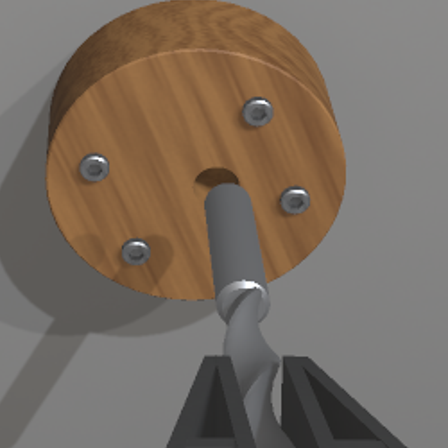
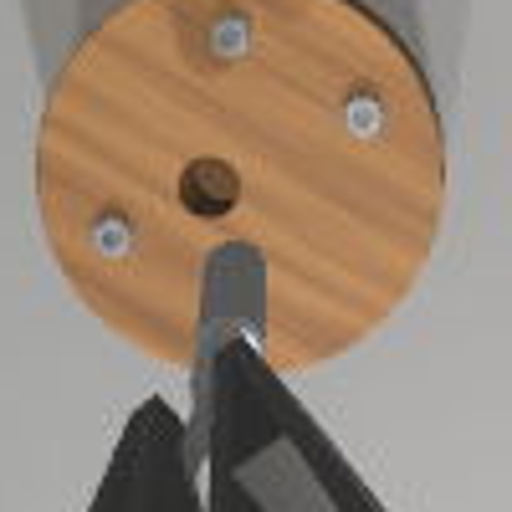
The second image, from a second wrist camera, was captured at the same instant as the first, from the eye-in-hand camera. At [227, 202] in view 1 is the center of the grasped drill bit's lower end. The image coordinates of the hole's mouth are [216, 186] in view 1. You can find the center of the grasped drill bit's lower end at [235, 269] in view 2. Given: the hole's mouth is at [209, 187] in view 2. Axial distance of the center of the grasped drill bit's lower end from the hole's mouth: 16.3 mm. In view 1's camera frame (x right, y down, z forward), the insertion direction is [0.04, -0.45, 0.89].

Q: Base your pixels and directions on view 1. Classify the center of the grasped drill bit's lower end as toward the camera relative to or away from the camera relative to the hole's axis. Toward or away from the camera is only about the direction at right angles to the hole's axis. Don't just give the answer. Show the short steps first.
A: Leading end at [227, 202], hole at [216, 186]
Gap along the axis ≈ 16.3 mm
Pushed straight in, it lands at [219, 142]
Its miss has a component of 43.4 px toward the camera
Scale that way ≈ 5.32 px/mm
Offset = 43.4 / 5.32 = 8.2 mm
Final answer: Toward

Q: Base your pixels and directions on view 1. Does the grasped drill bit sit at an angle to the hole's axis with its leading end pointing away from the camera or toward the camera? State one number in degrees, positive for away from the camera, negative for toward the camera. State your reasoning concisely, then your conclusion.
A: If it were straight, the grasped drill bit would be seen about 35° from end-on
It's seen about 27° from end-on
Its back end leans 35 - 27 = 8° toward the camera, so its leading end points away from the camera
Final answer: 8
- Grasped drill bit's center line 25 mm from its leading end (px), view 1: [241, 290]
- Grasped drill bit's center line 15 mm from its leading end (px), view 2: [233, 309]
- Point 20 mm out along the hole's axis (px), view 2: [186, 212]
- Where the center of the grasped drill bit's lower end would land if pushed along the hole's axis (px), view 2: [250, 245]

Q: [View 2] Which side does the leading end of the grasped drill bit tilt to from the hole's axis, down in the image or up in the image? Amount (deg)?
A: 6° up

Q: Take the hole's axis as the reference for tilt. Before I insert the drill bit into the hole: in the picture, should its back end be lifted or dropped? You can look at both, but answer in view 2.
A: Lifted
